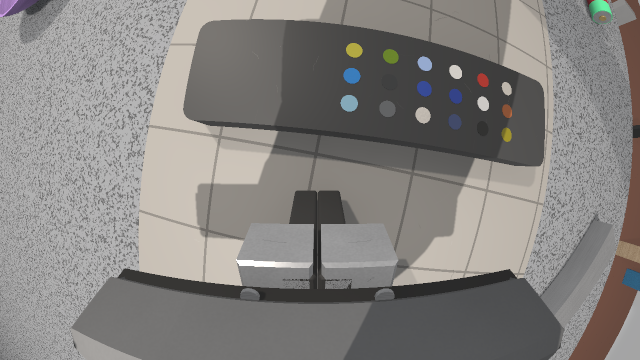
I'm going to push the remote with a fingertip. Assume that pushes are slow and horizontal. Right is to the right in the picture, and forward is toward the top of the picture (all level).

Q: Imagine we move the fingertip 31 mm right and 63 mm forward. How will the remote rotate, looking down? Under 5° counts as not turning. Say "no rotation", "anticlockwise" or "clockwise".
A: clockwise

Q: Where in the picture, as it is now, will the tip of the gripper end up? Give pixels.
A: (381, 80)

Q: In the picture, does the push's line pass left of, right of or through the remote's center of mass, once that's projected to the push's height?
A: Left of it

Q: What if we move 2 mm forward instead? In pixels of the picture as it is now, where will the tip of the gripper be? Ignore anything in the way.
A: (317, 209)

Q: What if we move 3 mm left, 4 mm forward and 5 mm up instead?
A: (309, 205)

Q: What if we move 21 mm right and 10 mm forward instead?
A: (362, 191)

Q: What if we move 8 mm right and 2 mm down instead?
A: (334, 211)
